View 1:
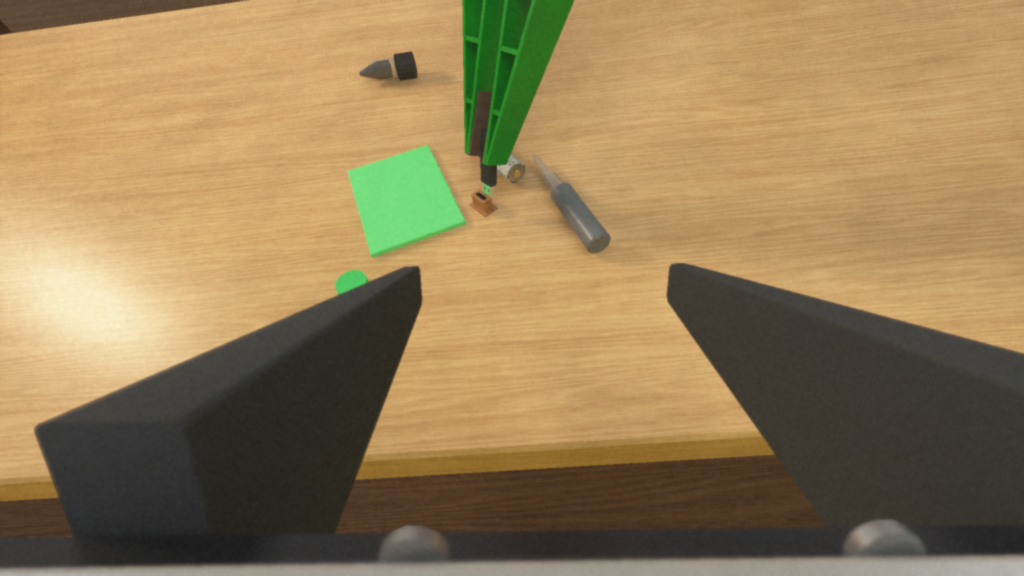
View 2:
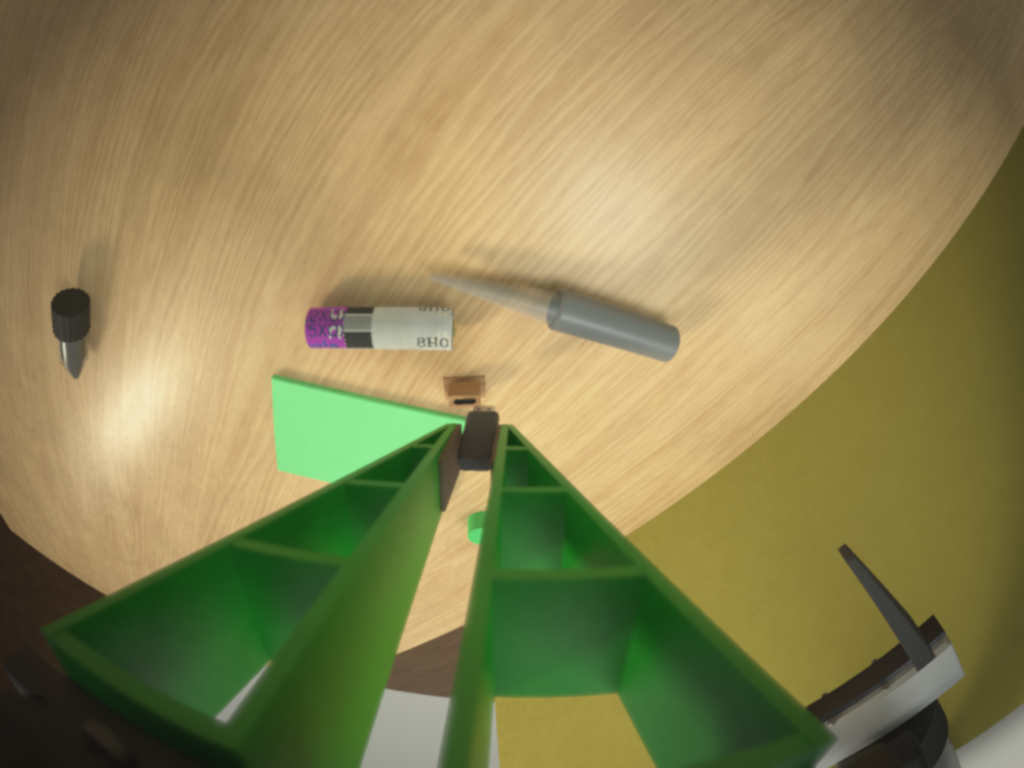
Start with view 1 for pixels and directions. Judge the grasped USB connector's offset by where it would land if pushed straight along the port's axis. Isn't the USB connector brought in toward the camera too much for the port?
Yes
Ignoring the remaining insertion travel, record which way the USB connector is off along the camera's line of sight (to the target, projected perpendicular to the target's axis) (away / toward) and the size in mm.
Toward, 5.8 mm
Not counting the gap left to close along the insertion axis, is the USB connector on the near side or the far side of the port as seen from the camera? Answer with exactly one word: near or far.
near
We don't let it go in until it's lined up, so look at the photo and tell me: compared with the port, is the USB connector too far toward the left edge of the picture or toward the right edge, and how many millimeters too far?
Toward the right edge, 4.5 mm
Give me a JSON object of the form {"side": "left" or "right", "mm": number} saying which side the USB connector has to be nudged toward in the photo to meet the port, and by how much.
{"side": "left", "mm": 4.5}
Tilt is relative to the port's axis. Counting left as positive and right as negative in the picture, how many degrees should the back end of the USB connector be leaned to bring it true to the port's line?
11°
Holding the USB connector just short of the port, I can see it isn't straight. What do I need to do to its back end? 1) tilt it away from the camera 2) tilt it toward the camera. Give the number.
2
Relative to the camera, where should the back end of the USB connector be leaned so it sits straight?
Toward the camera
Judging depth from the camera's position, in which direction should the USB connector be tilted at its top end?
Toward the camera's position
